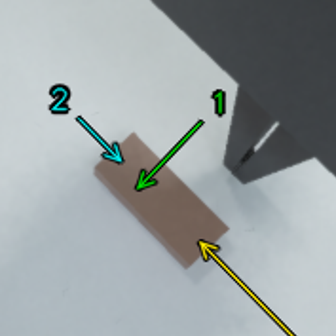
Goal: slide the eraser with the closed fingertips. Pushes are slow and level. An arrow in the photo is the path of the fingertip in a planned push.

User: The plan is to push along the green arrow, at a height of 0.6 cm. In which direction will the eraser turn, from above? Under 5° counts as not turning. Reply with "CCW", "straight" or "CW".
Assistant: CCW
